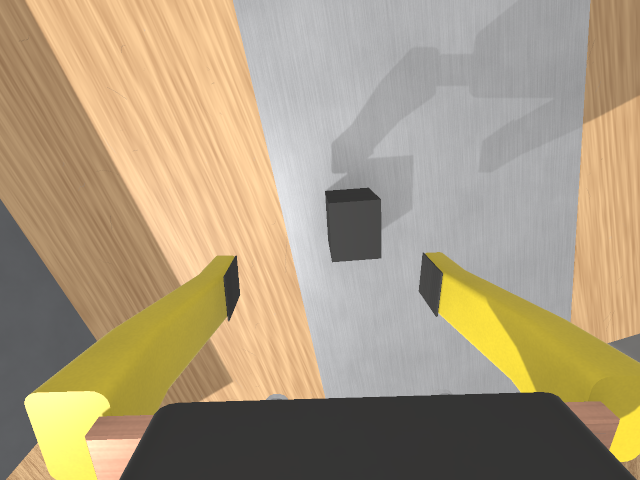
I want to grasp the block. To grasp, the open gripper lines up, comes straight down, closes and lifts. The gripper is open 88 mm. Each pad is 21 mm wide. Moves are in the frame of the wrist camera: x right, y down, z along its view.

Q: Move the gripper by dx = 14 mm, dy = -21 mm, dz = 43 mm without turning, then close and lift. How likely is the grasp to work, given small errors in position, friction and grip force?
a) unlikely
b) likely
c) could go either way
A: c
